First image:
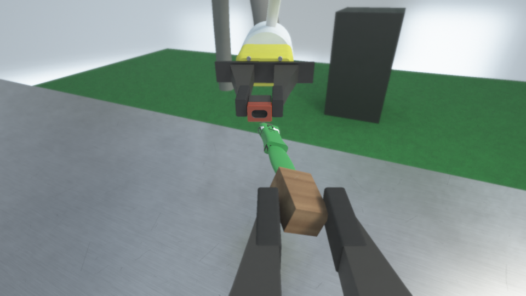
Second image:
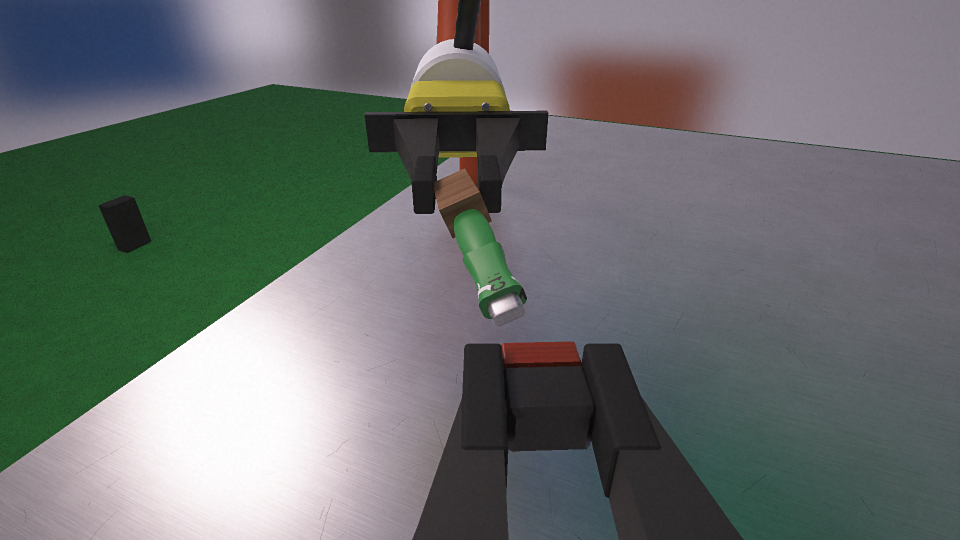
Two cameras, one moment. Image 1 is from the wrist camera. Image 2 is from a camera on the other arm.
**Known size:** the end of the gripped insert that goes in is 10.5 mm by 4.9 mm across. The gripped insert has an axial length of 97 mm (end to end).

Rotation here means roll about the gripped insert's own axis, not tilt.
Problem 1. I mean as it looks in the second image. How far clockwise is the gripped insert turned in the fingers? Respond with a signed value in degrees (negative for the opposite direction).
-21
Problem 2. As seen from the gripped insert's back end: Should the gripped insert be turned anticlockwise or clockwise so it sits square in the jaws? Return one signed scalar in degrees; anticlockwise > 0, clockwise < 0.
21
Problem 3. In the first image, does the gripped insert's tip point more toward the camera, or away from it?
Away
